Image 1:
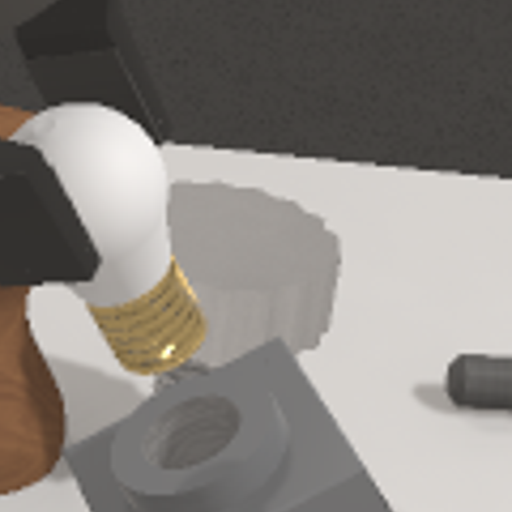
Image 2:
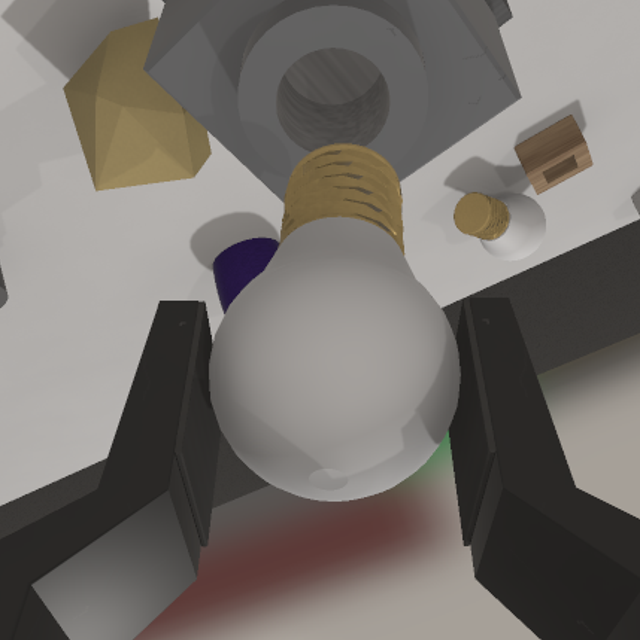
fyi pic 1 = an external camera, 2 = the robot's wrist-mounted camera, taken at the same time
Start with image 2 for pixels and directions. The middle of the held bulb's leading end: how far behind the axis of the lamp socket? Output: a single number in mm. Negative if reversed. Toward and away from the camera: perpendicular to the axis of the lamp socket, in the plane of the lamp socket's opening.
2.7
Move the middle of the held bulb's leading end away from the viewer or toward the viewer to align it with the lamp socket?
toward
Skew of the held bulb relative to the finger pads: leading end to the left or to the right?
right
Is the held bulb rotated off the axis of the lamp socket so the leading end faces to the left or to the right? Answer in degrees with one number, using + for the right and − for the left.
3
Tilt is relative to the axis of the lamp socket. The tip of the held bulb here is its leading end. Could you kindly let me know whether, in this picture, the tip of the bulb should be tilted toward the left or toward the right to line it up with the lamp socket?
The tip should be tilted toward the left.
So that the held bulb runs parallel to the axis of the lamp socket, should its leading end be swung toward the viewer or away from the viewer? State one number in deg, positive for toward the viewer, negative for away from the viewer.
-1
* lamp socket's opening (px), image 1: (191, 432)
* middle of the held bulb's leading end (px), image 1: (163, 341)
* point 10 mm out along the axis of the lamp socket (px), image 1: (169, 390)
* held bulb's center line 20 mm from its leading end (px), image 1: (116, 257)
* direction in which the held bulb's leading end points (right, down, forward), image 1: [0.46, 0.71, 0.54]
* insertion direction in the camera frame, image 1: [0.45, 0.74, 0.50]
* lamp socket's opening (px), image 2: (332, 105)
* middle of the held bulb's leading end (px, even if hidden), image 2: (344, 192)
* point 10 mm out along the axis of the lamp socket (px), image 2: (333, 139)
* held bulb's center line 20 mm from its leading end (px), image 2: (338, 286)
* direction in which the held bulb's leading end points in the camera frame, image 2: [0.06, -0.78, 0.63]
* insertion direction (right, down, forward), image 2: [0.01, -0.77, 0.64]
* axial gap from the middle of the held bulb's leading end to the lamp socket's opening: 19.8 mm
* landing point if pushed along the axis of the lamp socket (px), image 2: (342, 120)
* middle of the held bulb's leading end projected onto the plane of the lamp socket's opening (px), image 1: (207, 425)
